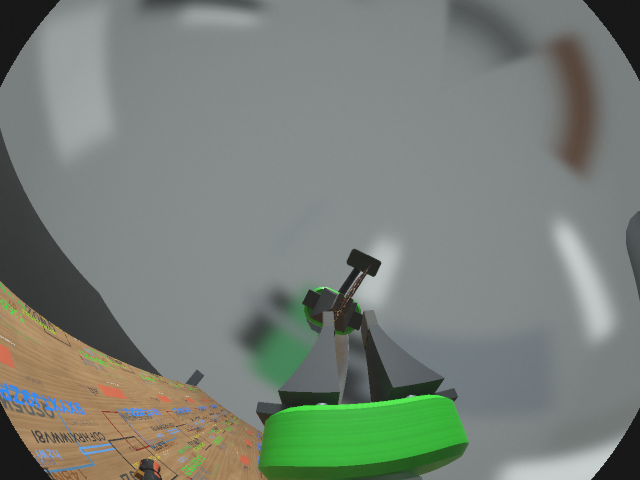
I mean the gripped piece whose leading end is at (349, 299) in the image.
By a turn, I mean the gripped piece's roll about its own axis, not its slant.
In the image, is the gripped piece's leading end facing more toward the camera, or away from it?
Toward
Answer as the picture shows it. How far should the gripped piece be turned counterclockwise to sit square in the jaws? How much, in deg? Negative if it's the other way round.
9
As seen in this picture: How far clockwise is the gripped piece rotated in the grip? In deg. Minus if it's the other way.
9
